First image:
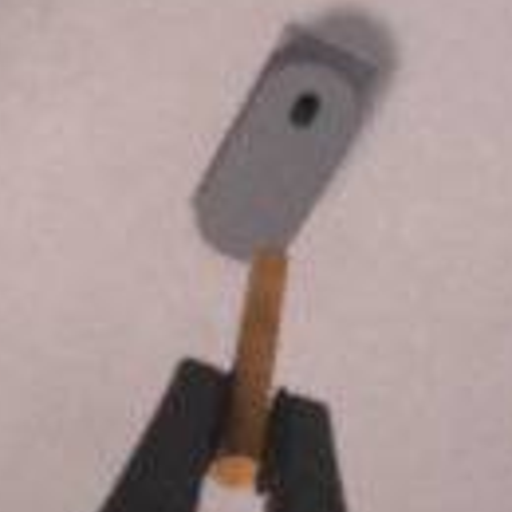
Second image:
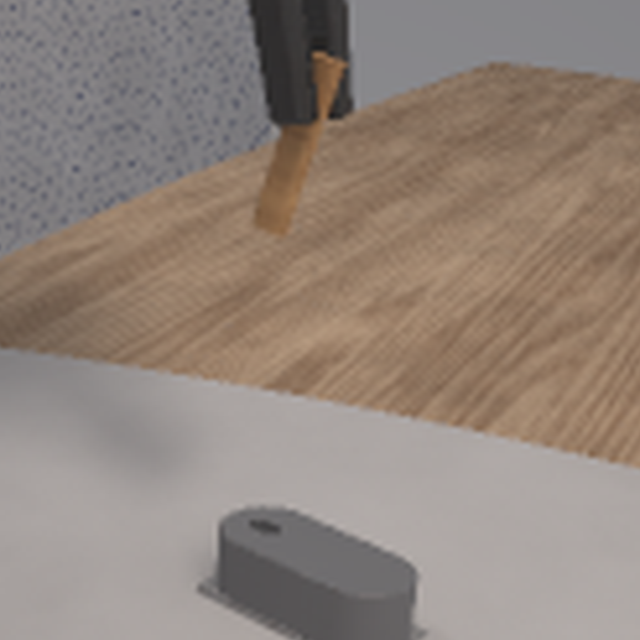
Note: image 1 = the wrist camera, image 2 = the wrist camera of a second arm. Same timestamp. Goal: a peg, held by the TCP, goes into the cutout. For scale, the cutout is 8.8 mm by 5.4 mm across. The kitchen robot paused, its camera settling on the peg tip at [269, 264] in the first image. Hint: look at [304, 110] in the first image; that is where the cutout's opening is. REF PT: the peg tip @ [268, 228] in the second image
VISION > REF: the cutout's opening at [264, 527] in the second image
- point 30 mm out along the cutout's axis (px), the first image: [298, 164]
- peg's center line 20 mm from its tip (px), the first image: [253, 360]
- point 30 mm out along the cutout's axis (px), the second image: [270, 409]
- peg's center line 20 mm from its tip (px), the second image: [297, 144]
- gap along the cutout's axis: 73 mm
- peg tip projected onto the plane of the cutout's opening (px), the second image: [256, 530]
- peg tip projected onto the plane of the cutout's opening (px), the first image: [292, 104]

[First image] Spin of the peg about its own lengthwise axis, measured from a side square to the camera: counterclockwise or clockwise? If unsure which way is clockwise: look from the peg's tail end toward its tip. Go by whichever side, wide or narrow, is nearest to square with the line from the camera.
clockwise

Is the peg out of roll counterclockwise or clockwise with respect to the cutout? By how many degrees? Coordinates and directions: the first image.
7 deg counterclockwise

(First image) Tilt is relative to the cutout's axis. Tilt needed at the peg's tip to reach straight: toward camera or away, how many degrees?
Away, 17°

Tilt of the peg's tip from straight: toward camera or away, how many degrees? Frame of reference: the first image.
Toward, 17°

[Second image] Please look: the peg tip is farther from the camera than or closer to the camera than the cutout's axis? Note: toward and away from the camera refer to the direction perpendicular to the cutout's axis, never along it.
closer

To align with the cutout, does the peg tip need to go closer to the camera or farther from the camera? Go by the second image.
farther
